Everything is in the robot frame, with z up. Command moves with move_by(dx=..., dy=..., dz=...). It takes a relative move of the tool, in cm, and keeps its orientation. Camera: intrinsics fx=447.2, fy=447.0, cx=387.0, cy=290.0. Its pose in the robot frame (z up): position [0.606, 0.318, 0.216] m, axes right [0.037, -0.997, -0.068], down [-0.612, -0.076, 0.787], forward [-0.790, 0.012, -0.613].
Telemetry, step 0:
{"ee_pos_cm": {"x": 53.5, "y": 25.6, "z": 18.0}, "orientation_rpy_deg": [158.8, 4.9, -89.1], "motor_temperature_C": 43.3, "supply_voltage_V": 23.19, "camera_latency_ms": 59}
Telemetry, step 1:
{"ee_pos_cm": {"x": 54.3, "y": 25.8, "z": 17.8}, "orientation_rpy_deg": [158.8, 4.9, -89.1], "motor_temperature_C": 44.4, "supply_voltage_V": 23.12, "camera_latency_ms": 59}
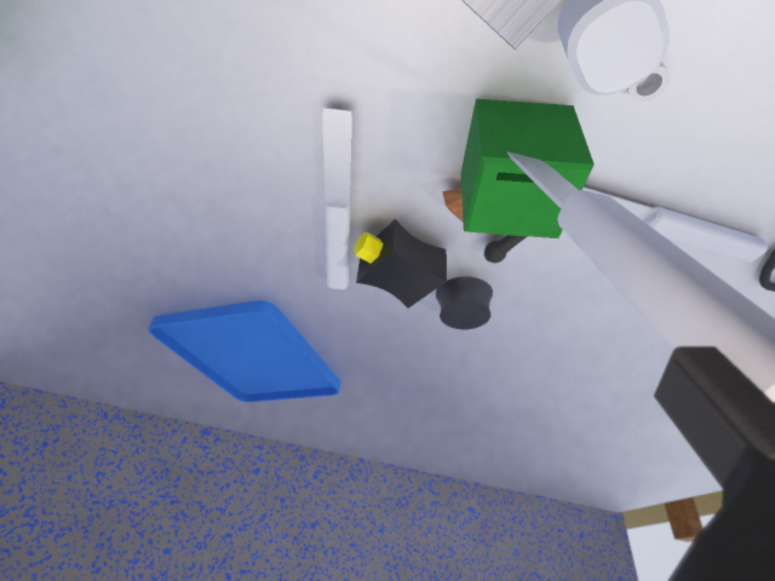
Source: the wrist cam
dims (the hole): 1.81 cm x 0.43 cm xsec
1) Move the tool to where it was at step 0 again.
move_by(dx=-0.8, dy=-0.2, dz=0.2)

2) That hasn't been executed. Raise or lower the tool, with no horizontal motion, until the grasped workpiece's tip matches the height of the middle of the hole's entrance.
move_by(dx=0.0, dy=0.0, dz=-0.5)

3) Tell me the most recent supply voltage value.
23.12 V
